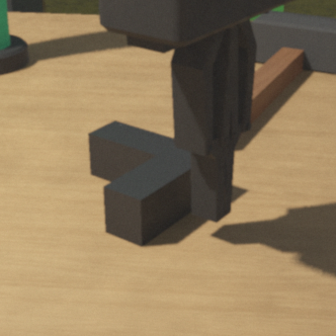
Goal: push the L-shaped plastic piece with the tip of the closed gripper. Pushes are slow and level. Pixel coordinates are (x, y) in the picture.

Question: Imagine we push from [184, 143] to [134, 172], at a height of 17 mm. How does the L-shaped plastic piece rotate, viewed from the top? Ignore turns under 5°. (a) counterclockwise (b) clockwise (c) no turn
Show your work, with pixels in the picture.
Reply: In the picture, it goes mostly left.
The center of mass is at [150, 176].
The push's line passes above the center of mass.
Pushing left, above the center of mass, turns it counterclockwise.
Answer: a
